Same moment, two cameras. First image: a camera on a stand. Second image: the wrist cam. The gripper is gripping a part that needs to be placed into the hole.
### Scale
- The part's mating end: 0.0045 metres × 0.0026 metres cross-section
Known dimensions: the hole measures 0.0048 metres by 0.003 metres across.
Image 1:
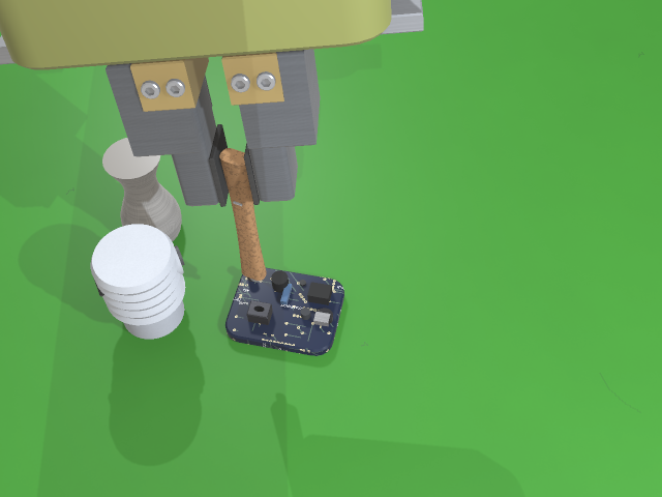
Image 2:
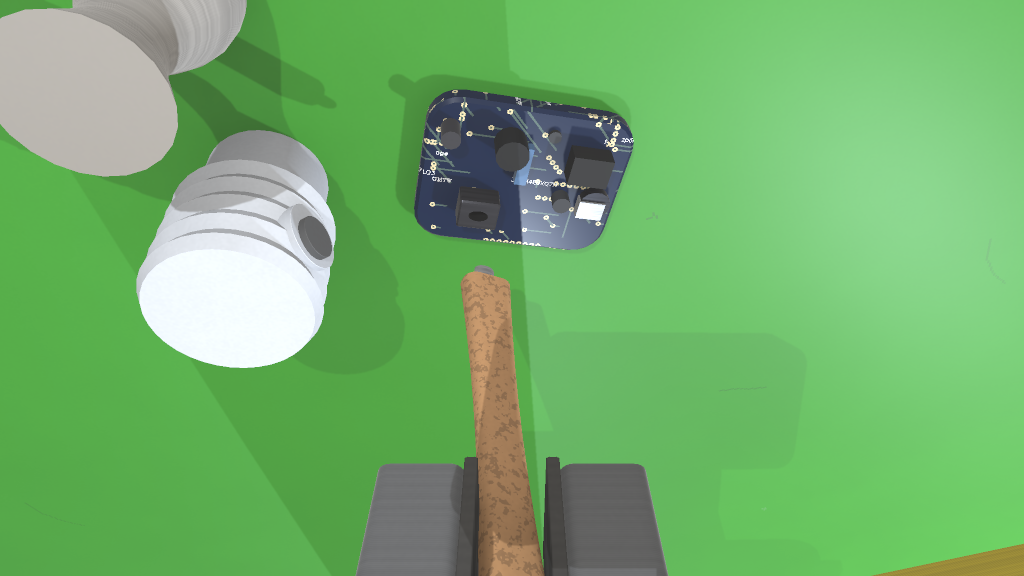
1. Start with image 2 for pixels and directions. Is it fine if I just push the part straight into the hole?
No. Twist the part 13° anticlockwise, as seen from its tail end. Move the part 1.5 mm further from the camera. Then guide it straight in.
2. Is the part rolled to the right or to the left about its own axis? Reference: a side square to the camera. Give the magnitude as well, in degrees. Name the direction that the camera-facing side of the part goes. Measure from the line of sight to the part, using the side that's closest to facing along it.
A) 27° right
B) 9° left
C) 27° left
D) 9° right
A
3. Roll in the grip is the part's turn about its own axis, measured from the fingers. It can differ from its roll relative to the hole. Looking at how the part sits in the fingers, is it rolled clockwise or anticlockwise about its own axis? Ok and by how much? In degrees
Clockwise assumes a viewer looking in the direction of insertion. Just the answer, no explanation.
clockwise, 24°
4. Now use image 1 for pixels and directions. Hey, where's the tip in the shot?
(255, 279)
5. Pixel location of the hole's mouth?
(259, 308)
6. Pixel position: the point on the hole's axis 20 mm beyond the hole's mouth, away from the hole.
(254, 283)
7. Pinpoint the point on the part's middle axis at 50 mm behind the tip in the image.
(242, 204)
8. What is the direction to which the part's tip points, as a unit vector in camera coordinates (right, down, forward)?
[0.02, 0.59, 0.80]
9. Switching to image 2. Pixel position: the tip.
(484, 269)
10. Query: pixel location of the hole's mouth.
(478, 216)
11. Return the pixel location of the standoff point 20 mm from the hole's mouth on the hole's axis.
(482, 271)
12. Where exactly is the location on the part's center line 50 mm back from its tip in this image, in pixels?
(501, 467)
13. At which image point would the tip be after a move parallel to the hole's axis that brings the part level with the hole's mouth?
(479, 211)
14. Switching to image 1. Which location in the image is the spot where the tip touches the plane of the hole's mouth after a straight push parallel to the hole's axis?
(260, 306)
